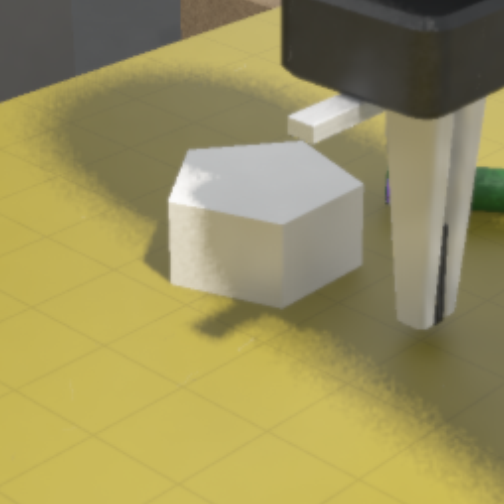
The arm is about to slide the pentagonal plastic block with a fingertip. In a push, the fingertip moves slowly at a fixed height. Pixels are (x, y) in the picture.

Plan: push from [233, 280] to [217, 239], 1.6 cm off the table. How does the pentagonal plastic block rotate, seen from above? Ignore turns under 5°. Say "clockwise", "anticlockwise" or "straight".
clockwise
